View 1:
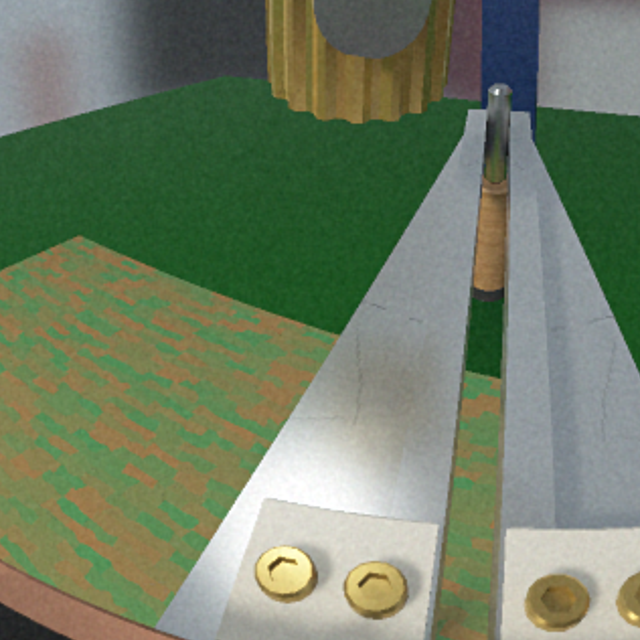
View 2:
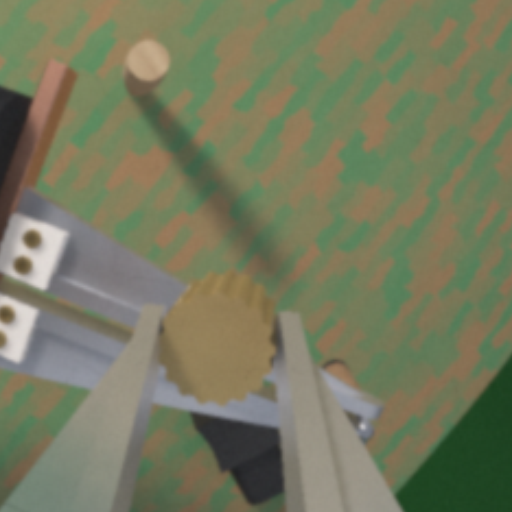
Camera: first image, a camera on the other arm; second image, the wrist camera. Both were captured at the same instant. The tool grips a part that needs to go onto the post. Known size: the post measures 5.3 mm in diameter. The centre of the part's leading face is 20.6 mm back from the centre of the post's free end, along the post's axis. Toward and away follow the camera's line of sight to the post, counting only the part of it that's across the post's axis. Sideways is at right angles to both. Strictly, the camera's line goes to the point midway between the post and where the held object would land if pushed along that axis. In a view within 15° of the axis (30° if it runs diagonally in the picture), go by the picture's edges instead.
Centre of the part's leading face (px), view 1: [357, 78]
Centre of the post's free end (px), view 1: [500, 86]
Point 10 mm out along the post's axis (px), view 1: [502, 43]
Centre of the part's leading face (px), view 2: [226, 320]
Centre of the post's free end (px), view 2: [366, 433]
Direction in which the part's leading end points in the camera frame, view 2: [0.18, -0.18, 0.97]
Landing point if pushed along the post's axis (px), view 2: [226, 304]
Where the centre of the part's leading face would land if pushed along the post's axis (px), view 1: [363, 205]
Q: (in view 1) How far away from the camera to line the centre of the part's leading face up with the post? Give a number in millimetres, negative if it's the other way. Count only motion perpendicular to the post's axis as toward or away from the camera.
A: 49
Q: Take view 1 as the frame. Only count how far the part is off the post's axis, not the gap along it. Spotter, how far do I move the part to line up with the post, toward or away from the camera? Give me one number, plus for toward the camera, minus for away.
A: -49 mm
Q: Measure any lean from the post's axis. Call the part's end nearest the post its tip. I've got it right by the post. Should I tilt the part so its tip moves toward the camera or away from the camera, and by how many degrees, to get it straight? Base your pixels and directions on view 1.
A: Tip toward the camera, 4°
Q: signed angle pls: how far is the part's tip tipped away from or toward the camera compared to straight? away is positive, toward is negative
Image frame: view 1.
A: +4°
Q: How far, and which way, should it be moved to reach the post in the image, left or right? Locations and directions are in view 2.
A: 24 mm right
